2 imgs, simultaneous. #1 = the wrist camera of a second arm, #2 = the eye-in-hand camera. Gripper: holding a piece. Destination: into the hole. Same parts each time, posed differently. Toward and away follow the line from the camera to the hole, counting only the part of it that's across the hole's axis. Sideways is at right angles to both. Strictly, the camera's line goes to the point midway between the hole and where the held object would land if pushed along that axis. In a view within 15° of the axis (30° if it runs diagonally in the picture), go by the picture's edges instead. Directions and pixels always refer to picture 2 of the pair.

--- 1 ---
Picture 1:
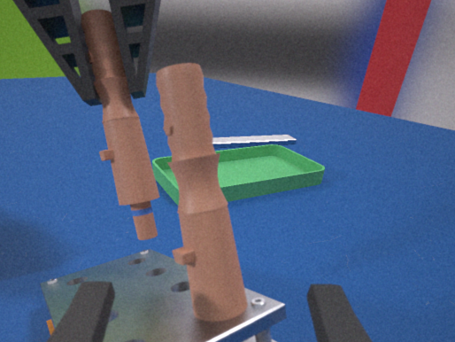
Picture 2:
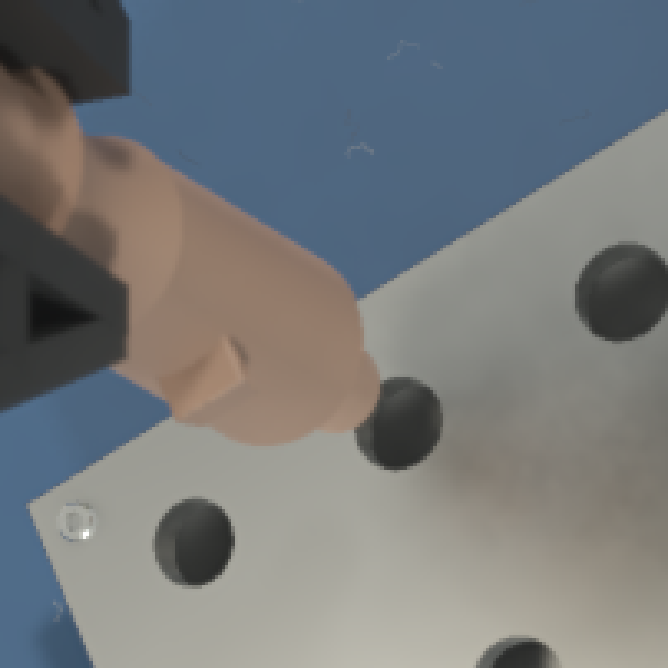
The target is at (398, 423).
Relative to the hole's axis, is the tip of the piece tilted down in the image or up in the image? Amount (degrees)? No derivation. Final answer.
Down, 0.2°

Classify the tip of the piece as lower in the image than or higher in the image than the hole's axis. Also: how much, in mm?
0 mm
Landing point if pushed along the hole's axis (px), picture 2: (397, 423)
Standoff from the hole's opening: 16 mm

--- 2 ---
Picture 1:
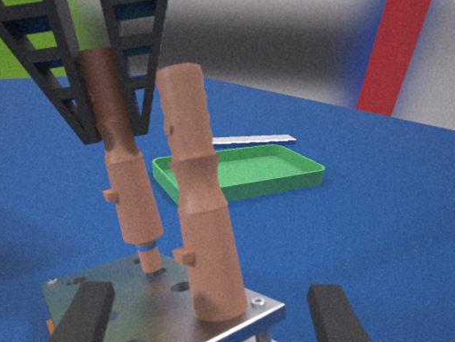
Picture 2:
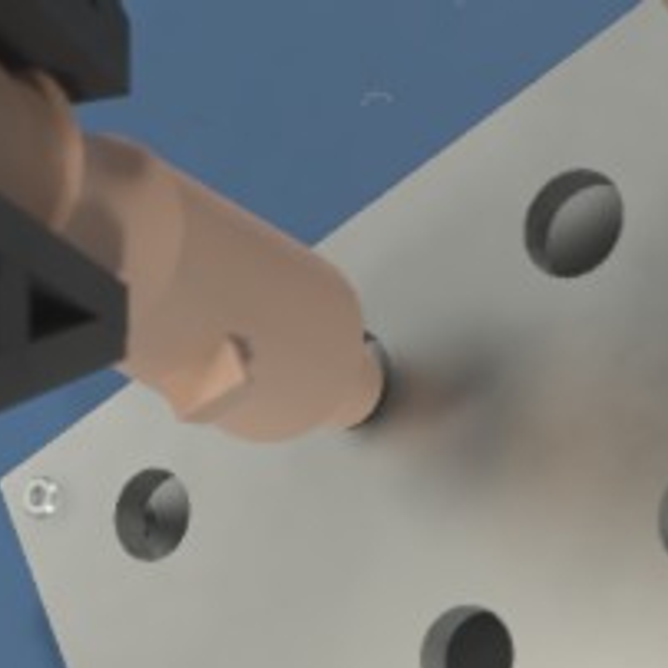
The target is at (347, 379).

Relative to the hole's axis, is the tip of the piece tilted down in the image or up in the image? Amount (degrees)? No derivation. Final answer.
Down, 3.9°

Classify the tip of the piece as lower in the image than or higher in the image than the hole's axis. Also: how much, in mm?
Lower, 1 mm
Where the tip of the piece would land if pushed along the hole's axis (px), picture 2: (354, 390)
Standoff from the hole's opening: 2 mm

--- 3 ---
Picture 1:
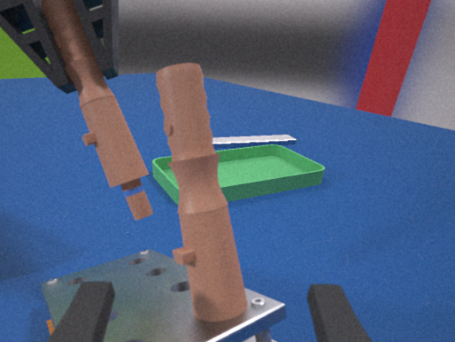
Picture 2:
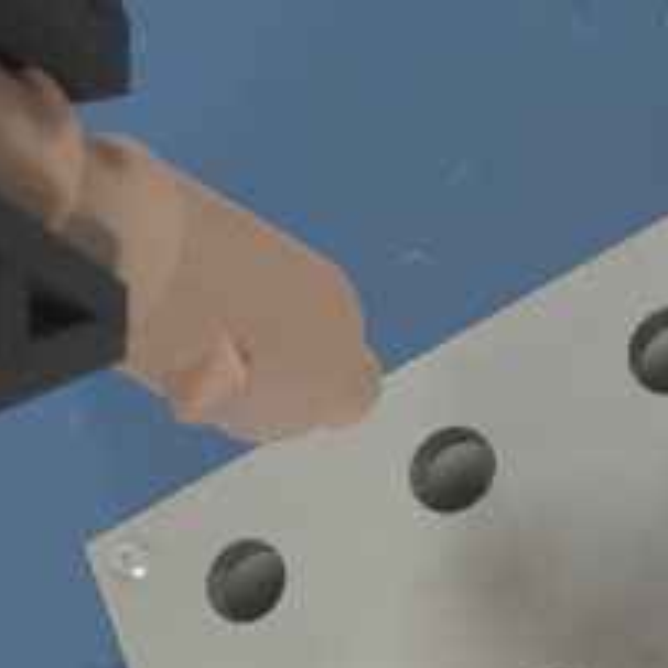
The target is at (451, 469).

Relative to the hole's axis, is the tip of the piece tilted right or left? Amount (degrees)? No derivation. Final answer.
Right, 0.9°

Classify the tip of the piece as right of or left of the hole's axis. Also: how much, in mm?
Left, 3 mm
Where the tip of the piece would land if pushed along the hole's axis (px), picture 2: (425, 471)
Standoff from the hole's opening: 25 mm

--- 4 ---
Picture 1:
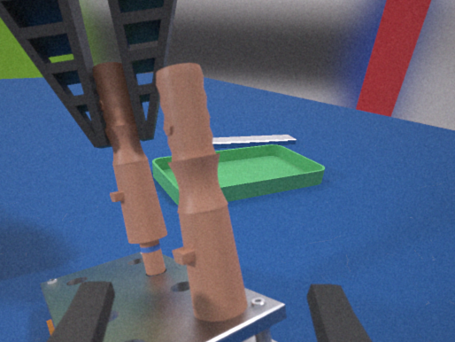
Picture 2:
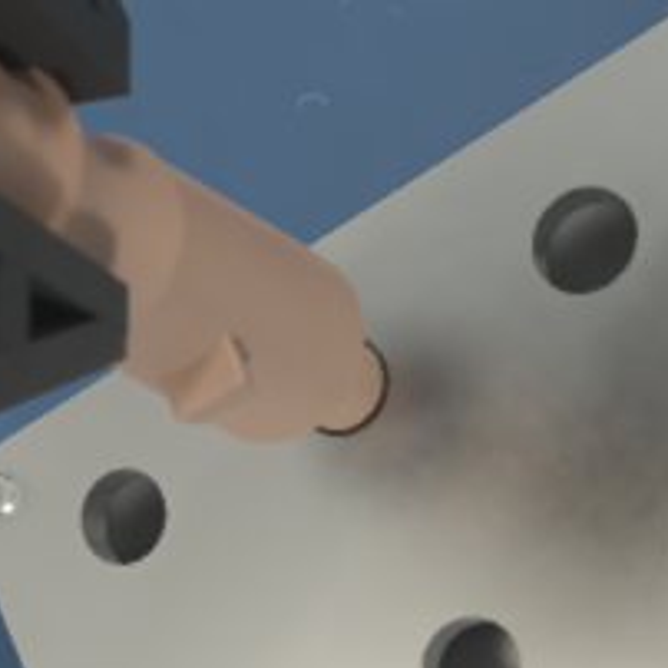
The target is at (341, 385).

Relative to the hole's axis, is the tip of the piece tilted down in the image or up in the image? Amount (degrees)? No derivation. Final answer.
0.0°

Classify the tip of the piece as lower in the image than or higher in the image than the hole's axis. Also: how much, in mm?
0 mm
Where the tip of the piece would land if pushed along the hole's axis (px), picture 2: (341, 385)
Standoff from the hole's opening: 0 mm

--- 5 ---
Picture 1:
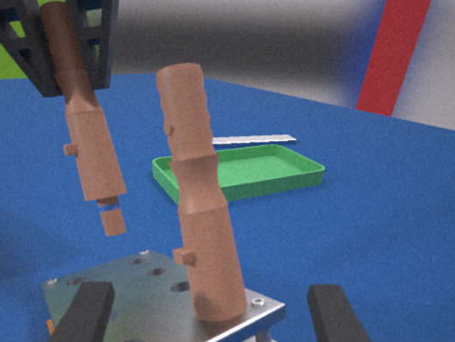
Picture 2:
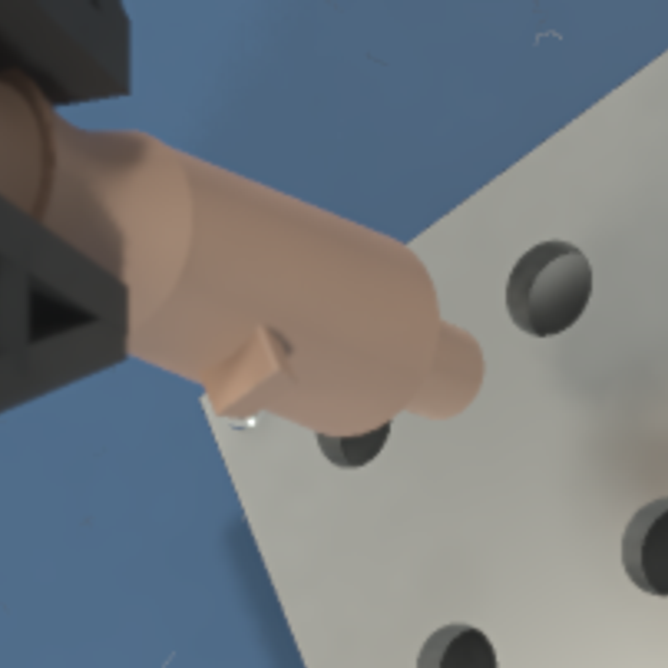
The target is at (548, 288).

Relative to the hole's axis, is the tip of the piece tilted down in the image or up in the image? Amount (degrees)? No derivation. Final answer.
0.0°

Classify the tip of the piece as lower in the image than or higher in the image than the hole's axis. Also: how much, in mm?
Lower, 11 mm
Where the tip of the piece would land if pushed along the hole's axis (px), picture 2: (544, 415)
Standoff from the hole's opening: 21 mm
